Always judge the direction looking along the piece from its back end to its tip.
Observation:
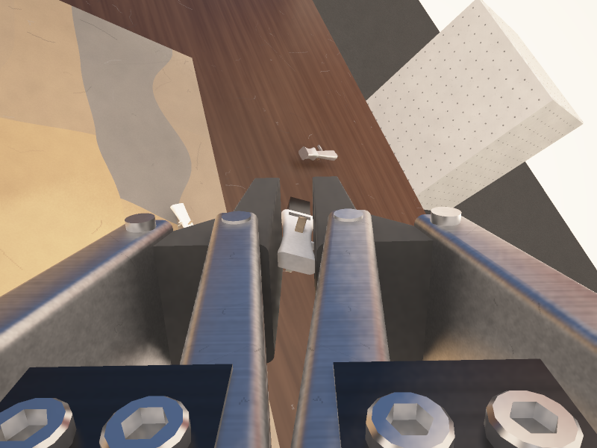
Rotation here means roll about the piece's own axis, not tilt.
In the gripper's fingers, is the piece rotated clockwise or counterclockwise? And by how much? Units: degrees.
clockwise, 17.0°
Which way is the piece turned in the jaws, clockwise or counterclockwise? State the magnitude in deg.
clockwise, 17.0°
